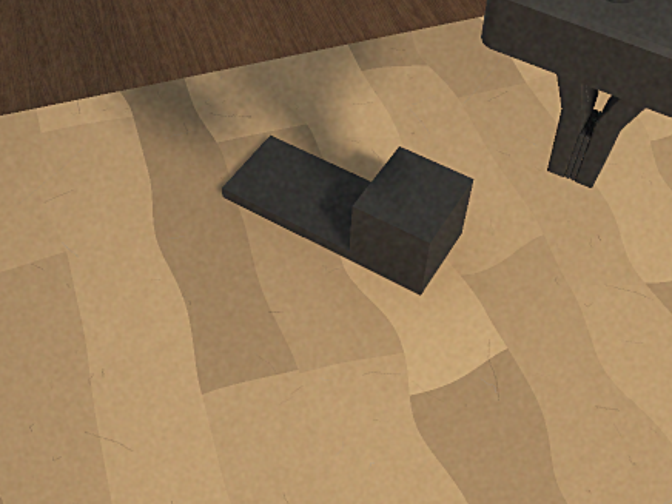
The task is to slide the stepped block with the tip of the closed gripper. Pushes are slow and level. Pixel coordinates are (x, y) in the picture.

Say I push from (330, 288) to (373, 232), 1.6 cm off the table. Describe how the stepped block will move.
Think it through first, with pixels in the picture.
In the picture, it goes mostly up.
The center of mass is at (382, 213). Projected to the push's height, it's at (382, 218).
The push's line passes through the center of mass.
Pushing up, through the center of mass, slides it with almost no turn.
Answer: It slides along with almost no turn.
